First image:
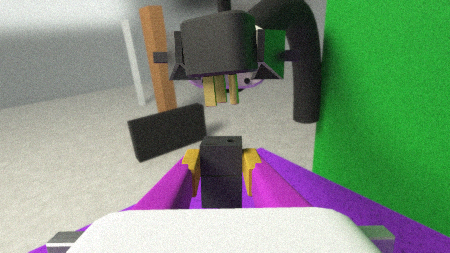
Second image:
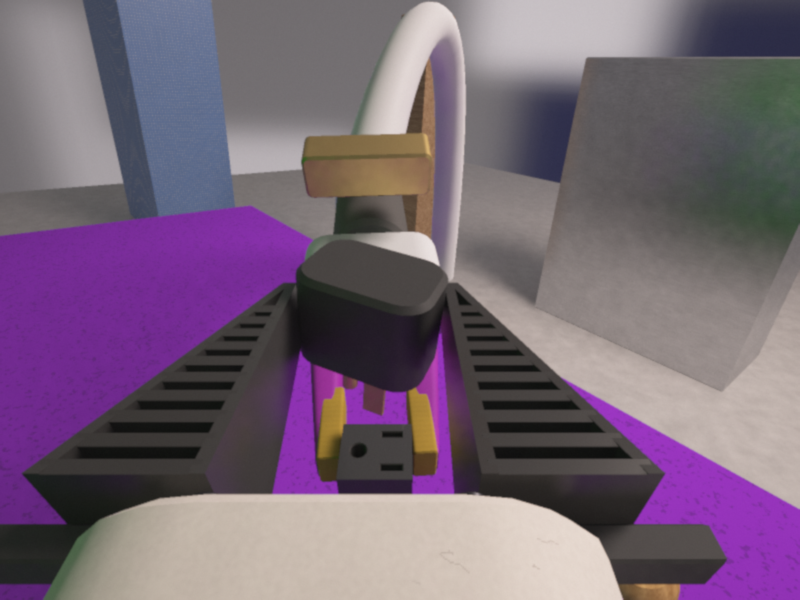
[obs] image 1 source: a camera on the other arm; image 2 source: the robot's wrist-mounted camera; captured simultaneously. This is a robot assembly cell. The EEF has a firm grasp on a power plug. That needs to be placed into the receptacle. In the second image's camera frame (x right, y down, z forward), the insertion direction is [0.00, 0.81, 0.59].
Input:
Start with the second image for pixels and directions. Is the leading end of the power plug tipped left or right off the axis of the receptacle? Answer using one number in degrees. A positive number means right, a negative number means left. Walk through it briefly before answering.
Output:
Leading end at [366, 391]
30 mm back along its center line: [371, 314]
If it were straight, that would be at [361, 314]
The difference has a component of 9.1 px right
At about 3.71 px/mm, that's 9.1 / 3.71 = 2.5 mm
Its rear end leans asin(2.5 / 30) = 5° that way, so its leading end points left
Answer: -5
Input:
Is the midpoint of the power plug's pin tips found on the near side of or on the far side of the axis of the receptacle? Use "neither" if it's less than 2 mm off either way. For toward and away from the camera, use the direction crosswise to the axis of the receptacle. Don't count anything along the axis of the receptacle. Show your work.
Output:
The second image: leading end at [366, 391], receptacle at [376, 450]
The first image: leading end at [225, 104], receptacle at [221, 140]
Let g be the gap along the axis, d the offset away from the second image's camera, and s the offset to the right in the second image
s ≈ -1.8 mm
In the second image it looks 17.5 mm out along the axis: 0.59 g + 0.81 d + 0.01 s = 17.5
In the first image it looks 20.0 mm out along the axis: 0.96 g - 0.28 d - 0.01 s = 20.0
Solving: g = 22.4 mm, d = 5.3 mm
Answer: Far side
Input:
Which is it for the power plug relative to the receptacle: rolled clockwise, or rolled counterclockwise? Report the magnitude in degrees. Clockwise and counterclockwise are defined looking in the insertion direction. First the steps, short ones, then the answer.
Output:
Across its leading end, its midline runs from [343, 382] to [391, 400]
Matched to the receptacle, that would run from [340, 389] to [393, 392]
So it's rolled about 22° clockwise
Answer: Clockwise, 22 degrees
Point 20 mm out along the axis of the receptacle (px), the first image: [221, 107]
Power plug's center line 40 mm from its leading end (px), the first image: [217, 27]
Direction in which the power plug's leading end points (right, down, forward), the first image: [0.09, 0.97, 0.23]
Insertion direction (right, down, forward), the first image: [0.01, 0.97, 0.23]
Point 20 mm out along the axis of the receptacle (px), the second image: [373, 409]
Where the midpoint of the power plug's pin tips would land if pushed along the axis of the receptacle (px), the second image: [369, 437]
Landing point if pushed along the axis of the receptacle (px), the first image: [225, 143]
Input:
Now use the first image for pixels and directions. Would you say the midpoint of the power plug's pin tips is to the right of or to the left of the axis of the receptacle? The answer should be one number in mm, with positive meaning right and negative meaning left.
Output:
2.0
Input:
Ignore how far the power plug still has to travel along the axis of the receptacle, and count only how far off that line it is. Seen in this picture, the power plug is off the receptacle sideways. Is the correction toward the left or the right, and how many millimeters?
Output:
Toward the left, 2.0 mm
